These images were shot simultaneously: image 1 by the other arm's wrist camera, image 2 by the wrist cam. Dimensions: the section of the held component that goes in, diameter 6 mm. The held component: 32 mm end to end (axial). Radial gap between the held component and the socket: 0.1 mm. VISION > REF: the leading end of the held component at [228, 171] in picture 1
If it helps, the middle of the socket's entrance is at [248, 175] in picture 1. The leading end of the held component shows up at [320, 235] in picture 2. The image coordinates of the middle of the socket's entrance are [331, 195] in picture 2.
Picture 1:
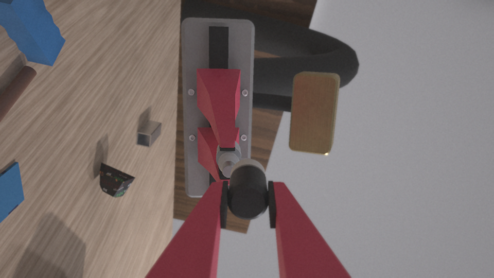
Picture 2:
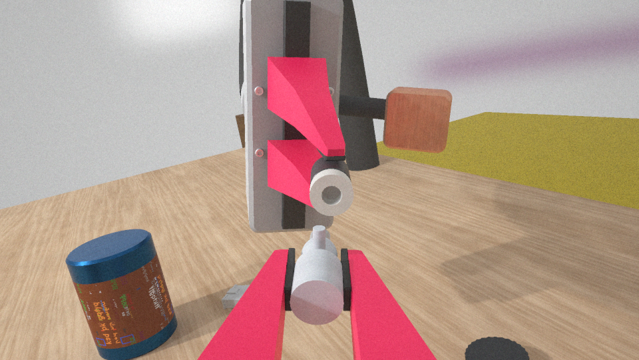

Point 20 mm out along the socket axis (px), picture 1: [248, 158]
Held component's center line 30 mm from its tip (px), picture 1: [228, 151]
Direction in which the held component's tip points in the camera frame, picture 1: [0.06, 0.26, -0.96]
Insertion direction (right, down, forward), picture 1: [0.00, 0.29, -0.96]
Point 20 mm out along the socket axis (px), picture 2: [333, 221]
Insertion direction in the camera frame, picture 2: [0.00, -0.32, 0.95]
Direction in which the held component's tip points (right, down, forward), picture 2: [0.02, -0.37, 0.93]
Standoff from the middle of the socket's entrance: 12 mm
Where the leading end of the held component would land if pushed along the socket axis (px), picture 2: [320, 219]
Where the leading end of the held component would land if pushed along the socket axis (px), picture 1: [227, 183]
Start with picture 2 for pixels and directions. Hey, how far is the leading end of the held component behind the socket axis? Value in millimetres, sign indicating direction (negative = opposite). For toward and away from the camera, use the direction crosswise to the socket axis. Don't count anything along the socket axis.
8
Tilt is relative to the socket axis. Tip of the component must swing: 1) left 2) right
1
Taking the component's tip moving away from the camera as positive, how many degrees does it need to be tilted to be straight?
3°
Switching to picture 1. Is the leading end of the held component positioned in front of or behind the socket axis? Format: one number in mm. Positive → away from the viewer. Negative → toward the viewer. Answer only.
4
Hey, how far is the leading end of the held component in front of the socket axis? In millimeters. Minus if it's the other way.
-4
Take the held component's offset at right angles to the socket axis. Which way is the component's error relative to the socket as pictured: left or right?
Left
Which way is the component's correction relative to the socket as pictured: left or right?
Right
